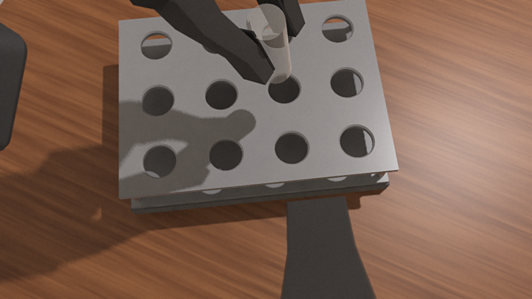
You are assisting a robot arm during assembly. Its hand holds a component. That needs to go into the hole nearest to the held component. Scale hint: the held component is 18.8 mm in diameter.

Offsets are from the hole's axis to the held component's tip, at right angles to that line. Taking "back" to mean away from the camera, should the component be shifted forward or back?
back
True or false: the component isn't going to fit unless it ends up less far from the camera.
False
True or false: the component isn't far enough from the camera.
True
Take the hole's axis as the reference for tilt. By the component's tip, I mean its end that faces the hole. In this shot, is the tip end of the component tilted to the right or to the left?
It's tilted to the right.
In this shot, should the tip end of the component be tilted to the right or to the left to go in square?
It should be tilted to the left.
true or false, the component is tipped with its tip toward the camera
false
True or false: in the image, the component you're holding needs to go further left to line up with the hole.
False
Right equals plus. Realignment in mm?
5.6 mm
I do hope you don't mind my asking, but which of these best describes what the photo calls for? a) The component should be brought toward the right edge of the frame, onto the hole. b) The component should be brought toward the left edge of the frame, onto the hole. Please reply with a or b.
a
